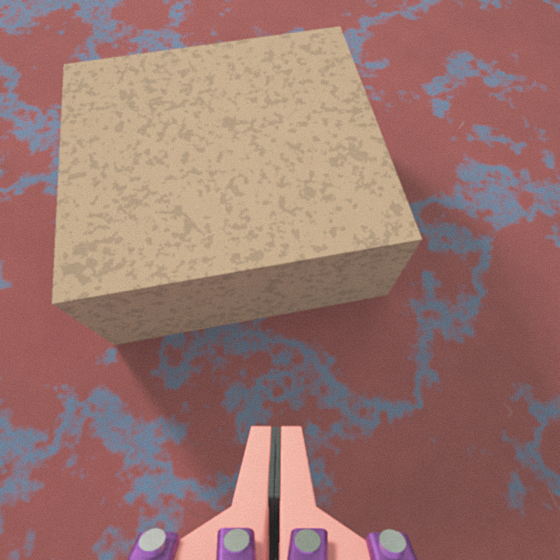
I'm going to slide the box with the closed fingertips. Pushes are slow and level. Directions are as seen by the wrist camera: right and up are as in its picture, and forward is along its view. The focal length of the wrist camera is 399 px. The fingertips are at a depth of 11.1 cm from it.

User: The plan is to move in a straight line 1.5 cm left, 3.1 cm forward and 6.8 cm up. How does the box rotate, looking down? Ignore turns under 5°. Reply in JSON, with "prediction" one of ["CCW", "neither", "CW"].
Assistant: {"prediction": "neither"}

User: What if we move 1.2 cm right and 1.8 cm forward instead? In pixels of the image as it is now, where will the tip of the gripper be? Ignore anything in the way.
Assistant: (314, 436)

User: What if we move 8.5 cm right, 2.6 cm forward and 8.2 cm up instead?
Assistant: (526, 187)
